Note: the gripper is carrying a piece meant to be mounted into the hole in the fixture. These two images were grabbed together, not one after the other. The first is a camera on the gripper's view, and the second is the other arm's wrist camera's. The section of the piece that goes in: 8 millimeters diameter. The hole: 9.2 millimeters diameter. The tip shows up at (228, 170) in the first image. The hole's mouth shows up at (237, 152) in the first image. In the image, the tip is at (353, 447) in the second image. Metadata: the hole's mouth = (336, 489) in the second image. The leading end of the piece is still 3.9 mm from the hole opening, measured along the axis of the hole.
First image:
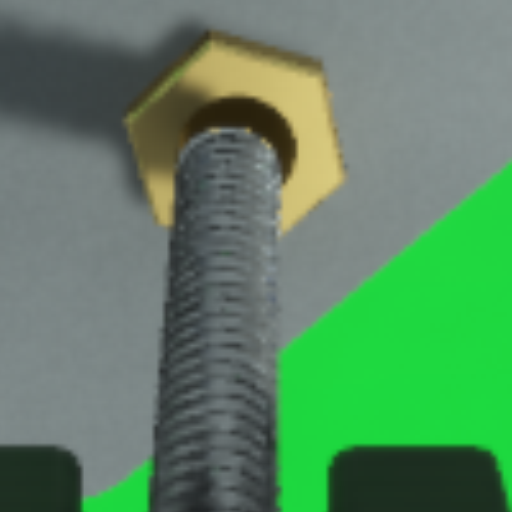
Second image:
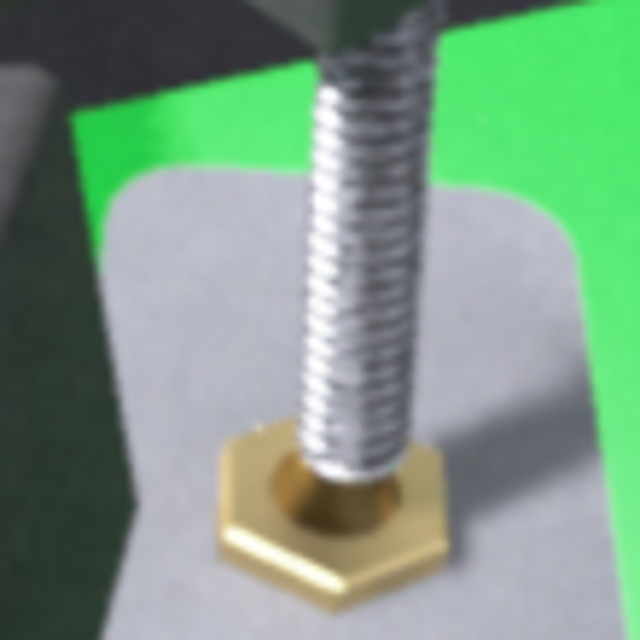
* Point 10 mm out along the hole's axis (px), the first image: (239, 207)
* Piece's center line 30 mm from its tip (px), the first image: (216, 430)
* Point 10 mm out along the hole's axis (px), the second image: (356, 388)
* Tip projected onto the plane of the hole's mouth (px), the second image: (346, 486)
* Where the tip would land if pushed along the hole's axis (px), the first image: (227, 149)
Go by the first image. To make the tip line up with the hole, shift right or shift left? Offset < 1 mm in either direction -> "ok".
ok
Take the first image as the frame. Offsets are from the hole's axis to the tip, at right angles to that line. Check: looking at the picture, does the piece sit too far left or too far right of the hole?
Too far left
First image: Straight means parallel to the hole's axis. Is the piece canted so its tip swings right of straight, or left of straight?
Right
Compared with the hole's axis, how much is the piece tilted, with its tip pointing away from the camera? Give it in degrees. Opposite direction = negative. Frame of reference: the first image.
-8
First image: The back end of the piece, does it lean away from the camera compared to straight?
Yes
